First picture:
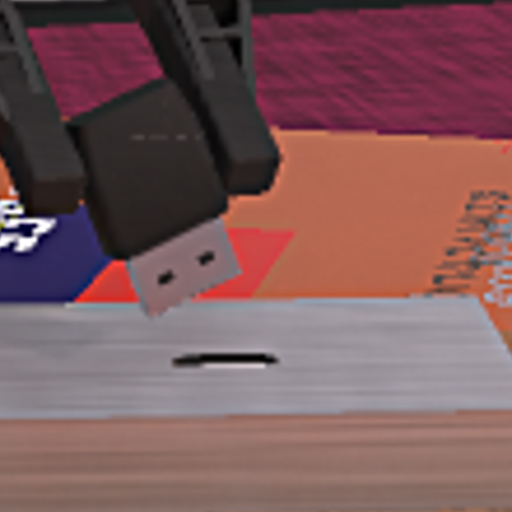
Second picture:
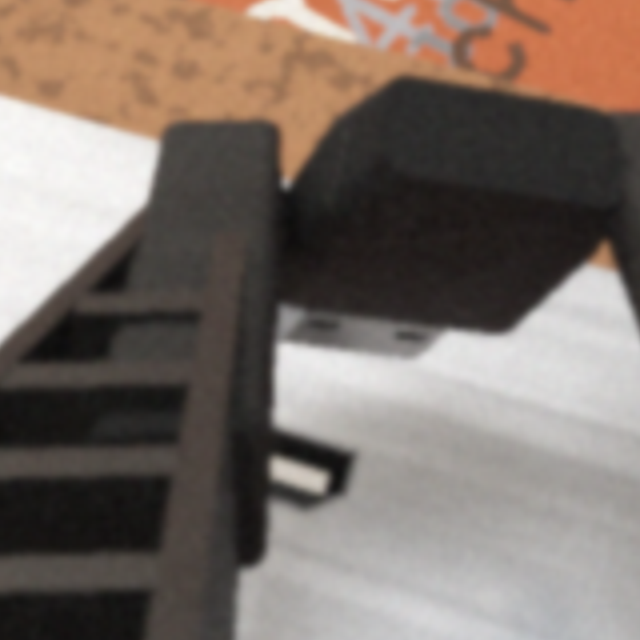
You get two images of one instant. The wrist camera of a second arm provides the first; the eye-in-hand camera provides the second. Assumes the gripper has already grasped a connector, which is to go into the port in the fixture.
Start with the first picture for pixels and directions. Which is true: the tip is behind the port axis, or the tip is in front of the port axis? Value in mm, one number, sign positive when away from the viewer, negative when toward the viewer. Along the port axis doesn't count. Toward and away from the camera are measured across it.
-6.5
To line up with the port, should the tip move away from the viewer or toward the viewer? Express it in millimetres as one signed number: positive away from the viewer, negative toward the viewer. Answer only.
+6.5
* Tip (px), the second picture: (346,320)
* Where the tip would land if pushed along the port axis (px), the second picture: (347,398)
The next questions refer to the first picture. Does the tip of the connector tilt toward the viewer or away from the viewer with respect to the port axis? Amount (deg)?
1 degree away
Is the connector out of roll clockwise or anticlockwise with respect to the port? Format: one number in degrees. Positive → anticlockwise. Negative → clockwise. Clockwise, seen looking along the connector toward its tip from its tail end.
+19
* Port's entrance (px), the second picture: (251,455)
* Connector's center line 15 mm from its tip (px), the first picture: (152,192)
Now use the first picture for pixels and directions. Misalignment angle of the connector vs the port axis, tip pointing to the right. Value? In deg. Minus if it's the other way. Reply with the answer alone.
+20
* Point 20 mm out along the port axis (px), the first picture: (227,219)
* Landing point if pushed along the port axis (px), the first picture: (190,375)
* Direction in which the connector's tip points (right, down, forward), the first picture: [0.36, 0.85, 0.38]
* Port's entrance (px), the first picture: (225,359)
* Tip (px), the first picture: (191,294)
